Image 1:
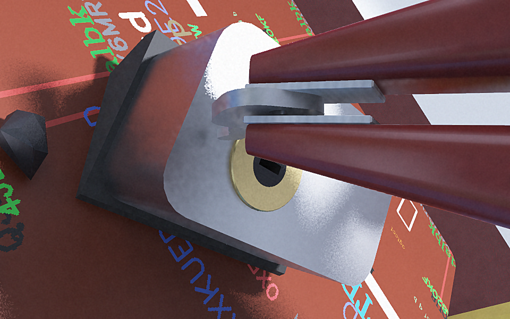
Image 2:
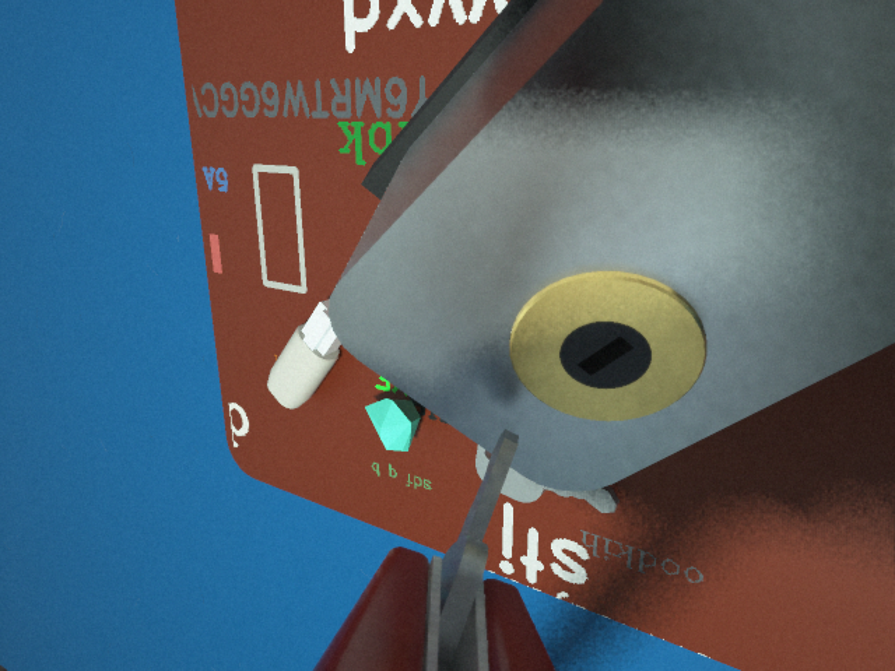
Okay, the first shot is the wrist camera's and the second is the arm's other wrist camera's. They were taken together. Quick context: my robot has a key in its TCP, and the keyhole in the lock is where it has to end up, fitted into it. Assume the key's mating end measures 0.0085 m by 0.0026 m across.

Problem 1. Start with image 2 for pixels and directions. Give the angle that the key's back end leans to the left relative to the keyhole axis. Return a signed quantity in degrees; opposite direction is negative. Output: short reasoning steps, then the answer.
Tip at [509, 434]
30 mm back along its center line: [446, 599]
If it were straight, that would be at [486, 590]
The difference has a component of 43.3 px to the left
At about 6.7 px/mm, that's 43.3 / 6.7 = 6.5 mm
Its back end leans asin(6.5 / 30) = 13° that way, so its tip points to the right
Answer: 13
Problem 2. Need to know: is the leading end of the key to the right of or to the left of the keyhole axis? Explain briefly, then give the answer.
Tip at [509, 434], keyhole at [605, 356]
Gap along the axis ≈ 3.7 mm
Pushed straight in, it lands at [511, 419]
Its miss has a component of 87.0 px to the left
Scale that way ≈ 5.92 px/mm
Offset = 87.0 / 5.92 = 14.7 mm
Answer: Left
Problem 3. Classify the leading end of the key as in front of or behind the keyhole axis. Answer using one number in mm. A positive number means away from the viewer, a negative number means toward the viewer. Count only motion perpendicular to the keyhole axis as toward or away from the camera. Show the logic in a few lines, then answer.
Image 2: tip at [509, 434], keyhole at [605, 356]
Image 1: tip at [224, 136], keyhole at [270, 165]
Let g be the gap along the axis, d the offset away from image 2's camera, and s the offset to the right in image 2
s ≈ -14.7 mm
In image 2 it looks 14.1 mm out along the axis: 0.66 g + 0.75 d + 0.08 s = 14.1
In image 1 it looks -13.8 mm out along the axis: 0.64 g - 0.72 d + 0.26 s = -13.8
Solving: g = 3.7 mm, d = 17.1 mm
Answer: 17.1
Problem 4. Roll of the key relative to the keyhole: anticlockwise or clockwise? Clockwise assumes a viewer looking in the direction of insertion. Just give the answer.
Anticlockwise
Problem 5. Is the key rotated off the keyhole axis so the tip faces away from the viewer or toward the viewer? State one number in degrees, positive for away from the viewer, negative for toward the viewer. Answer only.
-14
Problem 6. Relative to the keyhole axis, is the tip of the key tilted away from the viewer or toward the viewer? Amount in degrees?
Toward, 14 degrees
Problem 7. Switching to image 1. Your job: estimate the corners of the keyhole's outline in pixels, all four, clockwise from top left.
[262, 154], [281, 166], [278, 175], [258, 164]
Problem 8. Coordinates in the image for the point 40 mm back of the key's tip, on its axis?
[279, 103]
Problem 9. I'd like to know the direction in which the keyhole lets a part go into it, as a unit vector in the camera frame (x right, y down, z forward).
[-0.62, -0.01, 0.79]
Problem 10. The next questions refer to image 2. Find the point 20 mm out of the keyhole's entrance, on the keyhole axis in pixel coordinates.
[604, 451]
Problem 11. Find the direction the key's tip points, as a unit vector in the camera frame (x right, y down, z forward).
[0.37, -0.77, 0.52]
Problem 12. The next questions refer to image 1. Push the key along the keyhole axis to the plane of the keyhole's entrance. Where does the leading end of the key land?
[217, 136]
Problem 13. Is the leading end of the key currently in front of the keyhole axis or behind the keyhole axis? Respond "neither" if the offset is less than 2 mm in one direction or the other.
In front
